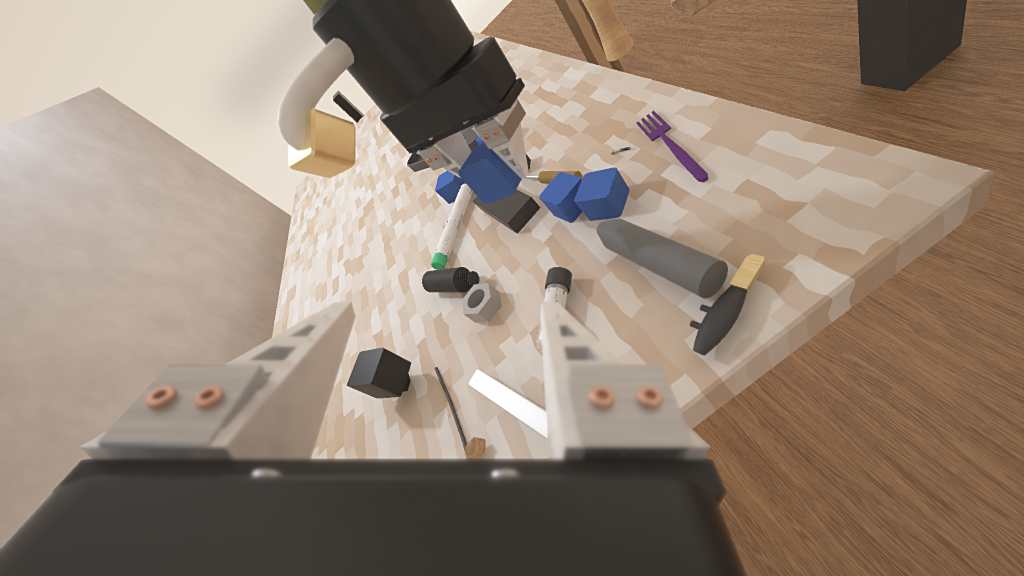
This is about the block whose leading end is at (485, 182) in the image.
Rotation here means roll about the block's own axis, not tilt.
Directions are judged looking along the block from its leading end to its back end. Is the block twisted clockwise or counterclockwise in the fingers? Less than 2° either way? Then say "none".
Counterclockwise

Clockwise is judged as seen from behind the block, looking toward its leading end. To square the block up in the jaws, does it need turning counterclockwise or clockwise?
Counterclockwise

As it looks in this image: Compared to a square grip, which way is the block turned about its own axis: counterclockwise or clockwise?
Counterclockwise
